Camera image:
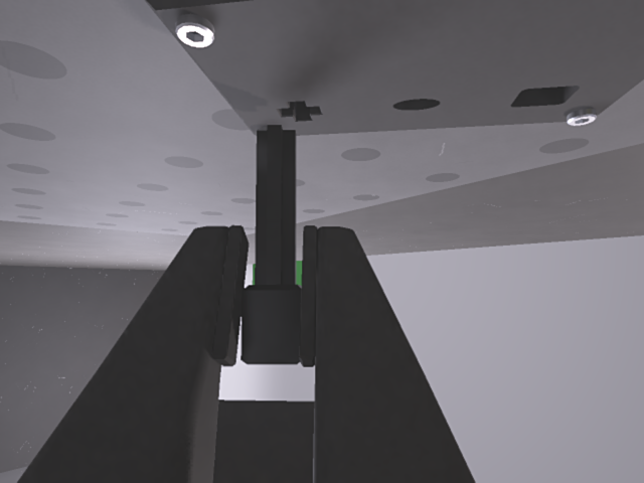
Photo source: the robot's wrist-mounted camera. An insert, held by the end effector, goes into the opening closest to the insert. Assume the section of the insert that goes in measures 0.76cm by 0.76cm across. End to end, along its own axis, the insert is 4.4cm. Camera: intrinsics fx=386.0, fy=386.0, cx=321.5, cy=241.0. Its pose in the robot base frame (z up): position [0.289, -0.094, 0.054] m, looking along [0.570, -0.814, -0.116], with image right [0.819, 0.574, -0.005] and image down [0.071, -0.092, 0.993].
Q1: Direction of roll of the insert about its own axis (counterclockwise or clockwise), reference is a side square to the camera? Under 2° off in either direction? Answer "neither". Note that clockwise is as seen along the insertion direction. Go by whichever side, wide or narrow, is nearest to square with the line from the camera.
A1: Counterclockwise
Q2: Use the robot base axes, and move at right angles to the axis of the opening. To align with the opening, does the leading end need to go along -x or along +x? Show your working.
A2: Move right ≈ 4.5 mm, along [0.87, 0.50, 0.00]
Move to the far side ≈ -0.5 mm, along [0.50, -0.87, 0.00]
x: 4.5 × 0.87 + -0.5 × 0.5 = 3.7 mm
=> +x
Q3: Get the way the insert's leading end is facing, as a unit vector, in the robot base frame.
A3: [-0.01, -0.01, -1.00]
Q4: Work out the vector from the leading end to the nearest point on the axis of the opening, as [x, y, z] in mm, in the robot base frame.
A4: [3.7, 2.7, 0.0]
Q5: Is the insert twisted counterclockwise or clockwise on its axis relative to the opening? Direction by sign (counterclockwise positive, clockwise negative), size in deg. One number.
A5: -8
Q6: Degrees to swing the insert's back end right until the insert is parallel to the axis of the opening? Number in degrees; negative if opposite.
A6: -1
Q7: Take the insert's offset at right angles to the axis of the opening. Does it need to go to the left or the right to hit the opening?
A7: right
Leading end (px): (276, 132)
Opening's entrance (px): (299, 111)
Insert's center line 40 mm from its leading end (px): (275, 337)
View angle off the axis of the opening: 65°
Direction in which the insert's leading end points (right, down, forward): [-0.01, -0.99, 0.12]
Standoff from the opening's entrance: 4.4 mm
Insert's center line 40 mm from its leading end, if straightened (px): (272, 337)
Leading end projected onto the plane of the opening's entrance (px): (277, 111)
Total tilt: 1°
